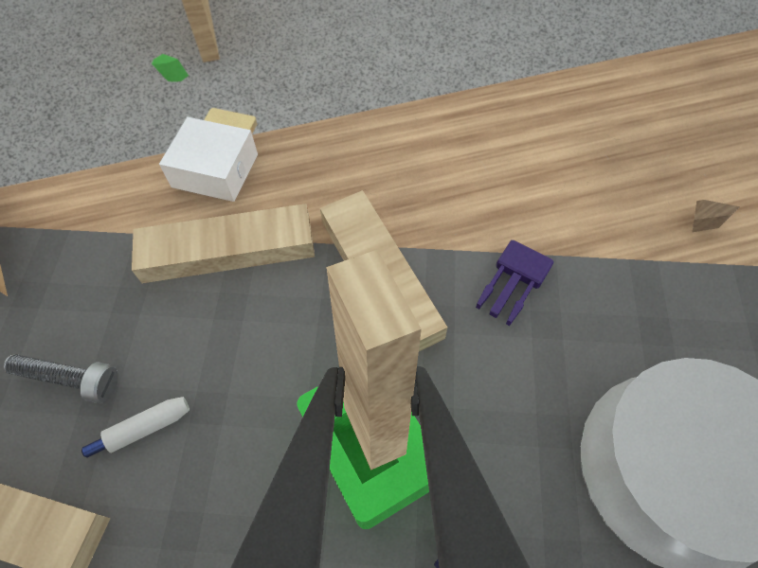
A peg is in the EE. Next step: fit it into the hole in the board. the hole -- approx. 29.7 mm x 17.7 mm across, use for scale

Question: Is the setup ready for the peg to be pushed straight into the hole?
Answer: No. Tilt the peg's upper end 6 degrees down in the image, pivoting on its leading end. Turn it 6 degrees counterclockwise, as seen from its upper end. Shift the peg 5.3 mm left and 1.5 mm up in the image. Then slide it straight in.
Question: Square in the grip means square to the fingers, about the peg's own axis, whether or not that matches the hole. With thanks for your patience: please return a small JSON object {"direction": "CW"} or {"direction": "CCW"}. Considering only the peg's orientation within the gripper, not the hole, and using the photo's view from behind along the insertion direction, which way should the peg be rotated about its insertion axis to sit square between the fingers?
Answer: {"direction": "CW"}
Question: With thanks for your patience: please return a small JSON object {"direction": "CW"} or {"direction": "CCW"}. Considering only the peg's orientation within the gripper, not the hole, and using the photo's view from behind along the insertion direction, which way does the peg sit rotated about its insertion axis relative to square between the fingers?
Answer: {"direction": "CCW"}
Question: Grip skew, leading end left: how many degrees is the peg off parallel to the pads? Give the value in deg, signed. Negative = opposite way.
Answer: 0
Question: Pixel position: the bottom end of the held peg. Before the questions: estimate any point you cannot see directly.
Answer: [374, 430]
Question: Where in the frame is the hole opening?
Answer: [363, 441]
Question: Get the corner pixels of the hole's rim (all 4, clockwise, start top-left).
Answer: [328, 422], [364, 401], [399, 462], [362, 484]
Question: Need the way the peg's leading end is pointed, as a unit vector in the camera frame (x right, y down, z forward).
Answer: [0.00, 0.56, 0.83]
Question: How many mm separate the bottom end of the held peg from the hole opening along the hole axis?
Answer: Can't tell exactly from nearly end-on: about 12 to 39 mm. A side view would help.
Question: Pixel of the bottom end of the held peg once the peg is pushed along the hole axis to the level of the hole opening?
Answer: [375, 445]
